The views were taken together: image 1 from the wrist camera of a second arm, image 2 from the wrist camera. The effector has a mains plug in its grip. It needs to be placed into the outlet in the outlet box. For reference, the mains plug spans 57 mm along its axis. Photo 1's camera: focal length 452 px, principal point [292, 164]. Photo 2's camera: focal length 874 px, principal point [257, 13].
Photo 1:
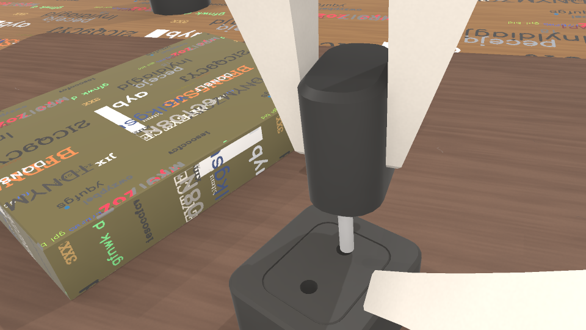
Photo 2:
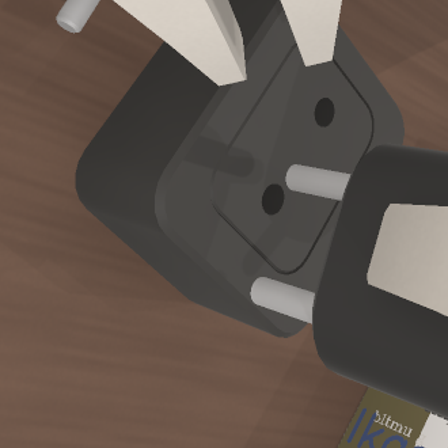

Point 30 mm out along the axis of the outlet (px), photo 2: [441, 181]
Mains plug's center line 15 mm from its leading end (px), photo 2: [346, 250]
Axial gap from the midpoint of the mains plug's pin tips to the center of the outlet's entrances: 5.0 mm
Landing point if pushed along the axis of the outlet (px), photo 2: [254, 226]
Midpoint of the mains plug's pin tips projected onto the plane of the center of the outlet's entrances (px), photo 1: [355, 239]
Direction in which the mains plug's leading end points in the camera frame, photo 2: [-0.70, -0.01, 0.71]
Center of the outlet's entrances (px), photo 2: [299, 154]
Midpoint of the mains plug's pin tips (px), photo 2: [275, 232]
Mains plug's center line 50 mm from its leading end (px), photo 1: [350, 90]
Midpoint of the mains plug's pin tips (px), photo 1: [355, 228]
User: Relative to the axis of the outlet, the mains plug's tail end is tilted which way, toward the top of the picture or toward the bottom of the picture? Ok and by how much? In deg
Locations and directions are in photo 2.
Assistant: Up, 1°
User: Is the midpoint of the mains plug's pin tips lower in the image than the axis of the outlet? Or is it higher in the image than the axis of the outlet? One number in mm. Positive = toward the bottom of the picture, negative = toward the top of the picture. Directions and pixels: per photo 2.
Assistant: 13.6
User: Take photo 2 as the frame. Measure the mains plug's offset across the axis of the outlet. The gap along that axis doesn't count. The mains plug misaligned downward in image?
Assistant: Yes
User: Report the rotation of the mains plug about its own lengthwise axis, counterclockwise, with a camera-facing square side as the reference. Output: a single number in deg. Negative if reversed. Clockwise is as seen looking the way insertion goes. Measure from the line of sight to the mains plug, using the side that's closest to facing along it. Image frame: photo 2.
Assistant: -5
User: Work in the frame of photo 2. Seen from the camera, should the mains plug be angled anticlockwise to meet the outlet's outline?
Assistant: No
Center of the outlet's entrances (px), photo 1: [327, 267]
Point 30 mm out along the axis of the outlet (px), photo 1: [323, 192]
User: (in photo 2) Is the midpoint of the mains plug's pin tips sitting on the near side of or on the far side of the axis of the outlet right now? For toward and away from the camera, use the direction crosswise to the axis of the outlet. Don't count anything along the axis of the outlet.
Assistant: Near side
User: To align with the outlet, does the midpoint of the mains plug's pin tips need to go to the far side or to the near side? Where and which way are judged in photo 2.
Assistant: Far side
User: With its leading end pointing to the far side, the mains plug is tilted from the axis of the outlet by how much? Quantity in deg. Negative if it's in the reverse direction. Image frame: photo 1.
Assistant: 1
